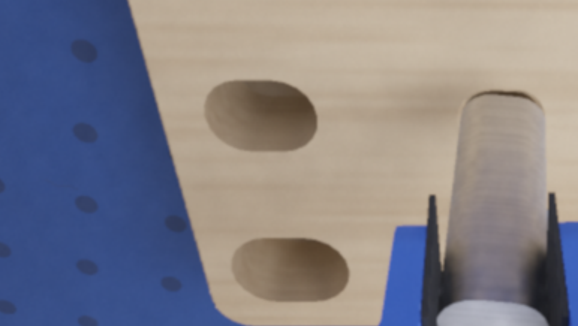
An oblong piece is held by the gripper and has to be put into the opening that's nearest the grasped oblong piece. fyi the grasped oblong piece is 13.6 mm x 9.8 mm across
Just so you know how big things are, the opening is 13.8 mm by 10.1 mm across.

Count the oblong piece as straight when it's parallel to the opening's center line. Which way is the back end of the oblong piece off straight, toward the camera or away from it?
Away from the camera, by 3°.
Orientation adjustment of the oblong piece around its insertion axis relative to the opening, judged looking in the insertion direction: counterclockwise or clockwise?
counterclockwise
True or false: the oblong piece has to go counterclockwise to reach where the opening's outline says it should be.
True.
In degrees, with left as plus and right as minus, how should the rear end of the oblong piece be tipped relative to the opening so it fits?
-3°
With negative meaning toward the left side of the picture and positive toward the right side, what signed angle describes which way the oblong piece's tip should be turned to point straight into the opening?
-3°
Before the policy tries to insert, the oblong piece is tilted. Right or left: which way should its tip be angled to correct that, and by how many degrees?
Left, 3 degrees
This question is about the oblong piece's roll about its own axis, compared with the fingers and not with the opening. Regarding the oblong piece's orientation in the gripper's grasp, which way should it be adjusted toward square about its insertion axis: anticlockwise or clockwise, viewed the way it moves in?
Anticlockwise
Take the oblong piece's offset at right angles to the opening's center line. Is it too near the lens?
Yes
